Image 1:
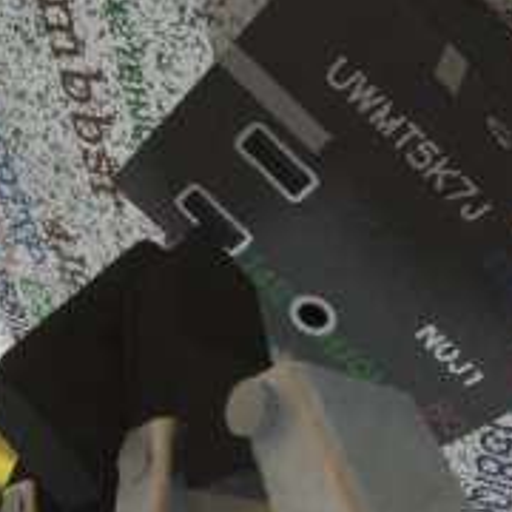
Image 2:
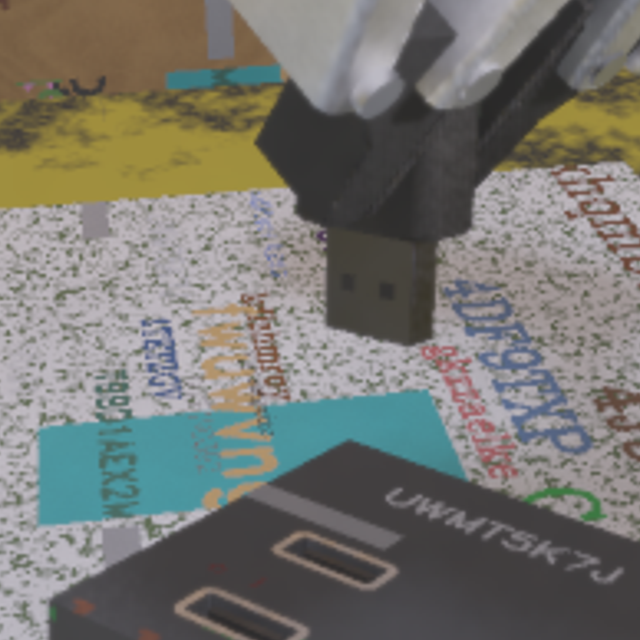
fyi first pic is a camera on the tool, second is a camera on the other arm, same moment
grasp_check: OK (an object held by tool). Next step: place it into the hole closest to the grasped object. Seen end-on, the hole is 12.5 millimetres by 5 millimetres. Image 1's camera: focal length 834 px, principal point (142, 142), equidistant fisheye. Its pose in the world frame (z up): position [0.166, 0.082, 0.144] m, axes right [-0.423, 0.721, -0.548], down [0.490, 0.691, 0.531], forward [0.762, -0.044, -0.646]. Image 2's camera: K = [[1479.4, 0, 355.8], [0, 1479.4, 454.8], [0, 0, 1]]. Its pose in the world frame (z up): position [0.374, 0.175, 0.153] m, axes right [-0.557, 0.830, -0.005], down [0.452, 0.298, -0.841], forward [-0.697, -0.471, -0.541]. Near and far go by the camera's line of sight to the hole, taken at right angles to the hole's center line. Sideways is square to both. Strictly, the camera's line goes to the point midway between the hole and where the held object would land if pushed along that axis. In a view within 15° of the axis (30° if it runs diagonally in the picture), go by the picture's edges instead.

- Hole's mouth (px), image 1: (276, 162)
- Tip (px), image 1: (220, 261)
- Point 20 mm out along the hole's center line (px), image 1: (228, 227)
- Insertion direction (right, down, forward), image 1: [0.47, -0.44, 0.76]
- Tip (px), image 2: (378, 333)
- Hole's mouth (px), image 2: (334, 560)
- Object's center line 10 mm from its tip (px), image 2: (381, 244)
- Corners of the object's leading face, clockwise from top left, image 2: (323, 327), (348, 320), (434, 340), (410, 348)
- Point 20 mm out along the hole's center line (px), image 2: (349, 404)
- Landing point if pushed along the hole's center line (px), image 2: (355, 559)
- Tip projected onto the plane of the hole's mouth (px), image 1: (291, 163)
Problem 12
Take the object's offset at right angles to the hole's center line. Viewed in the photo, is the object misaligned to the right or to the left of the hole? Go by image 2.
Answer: Right
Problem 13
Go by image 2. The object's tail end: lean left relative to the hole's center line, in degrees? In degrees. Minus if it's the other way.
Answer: 3
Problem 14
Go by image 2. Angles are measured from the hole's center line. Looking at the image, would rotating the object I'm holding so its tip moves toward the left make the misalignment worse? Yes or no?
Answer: No
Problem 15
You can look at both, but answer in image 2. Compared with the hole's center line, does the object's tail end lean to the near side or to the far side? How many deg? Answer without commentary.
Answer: 4° to the far side
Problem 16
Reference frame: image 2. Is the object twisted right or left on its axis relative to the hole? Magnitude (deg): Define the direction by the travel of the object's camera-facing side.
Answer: 5° left
